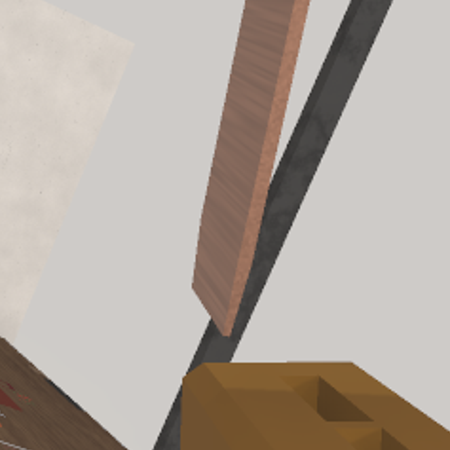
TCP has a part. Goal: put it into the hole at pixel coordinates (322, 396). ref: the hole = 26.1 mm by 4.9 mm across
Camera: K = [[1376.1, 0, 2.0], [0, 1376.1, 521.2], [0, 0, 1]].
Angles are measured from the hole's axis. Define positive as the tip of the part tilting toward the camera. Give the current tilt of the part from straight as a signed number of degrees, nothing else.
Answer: -5
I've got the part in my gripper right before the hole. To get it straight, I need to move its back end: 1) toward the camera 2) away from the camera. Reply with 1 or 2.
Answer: 2
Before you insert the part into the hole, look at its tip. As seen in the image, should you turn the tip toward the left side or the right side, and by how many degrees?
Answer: The right side, 10 degrees
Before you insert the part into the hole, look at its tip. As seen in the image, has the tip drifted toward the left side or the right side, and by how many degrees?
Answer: The left side, 10 degrees
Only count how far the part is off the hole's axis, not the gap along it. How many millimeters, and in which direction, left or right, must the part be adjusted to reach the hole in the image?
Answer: 12.9 mm, right
